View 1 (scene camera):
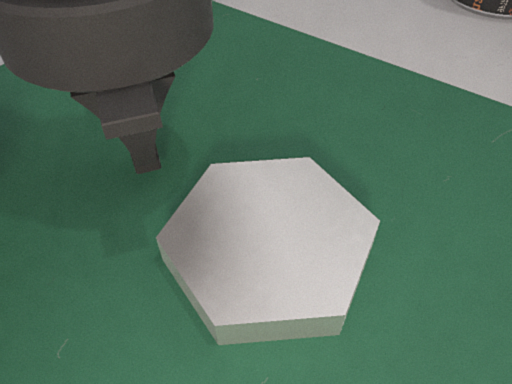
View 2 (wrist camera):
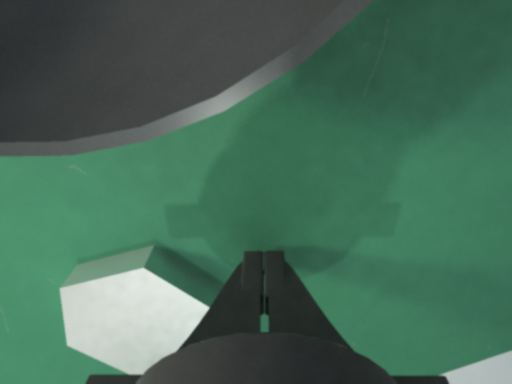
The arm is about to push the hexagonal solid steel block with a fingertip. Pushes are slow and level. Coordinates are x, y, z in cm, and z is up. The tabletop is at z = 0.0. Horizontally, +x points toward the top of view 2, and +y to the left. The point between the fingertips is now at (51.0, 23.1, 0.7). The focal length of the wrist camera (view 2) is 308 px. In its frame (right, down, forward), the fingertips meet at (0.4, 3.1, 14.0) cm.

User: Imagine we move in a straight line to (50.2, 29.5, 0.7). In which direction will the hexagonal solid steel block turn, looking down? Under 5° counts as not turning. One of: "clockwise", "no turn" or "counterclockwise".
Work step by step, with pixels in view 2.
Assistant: The push goes from (263, 259) to (126, 271).
In view 2, it goes mostly left.
The center of mass is at (145, 317).
The push's line passes above the center of mass.
Pushing left, above the center of mass, turns it counterclockwise.
Answer: counterclockwise

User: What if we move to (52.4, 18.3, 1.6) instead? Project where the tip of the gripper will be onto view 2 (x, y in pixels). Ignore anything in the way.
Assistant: (383, 248)

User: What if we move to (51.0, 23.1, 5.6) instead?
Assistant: (265, 364)
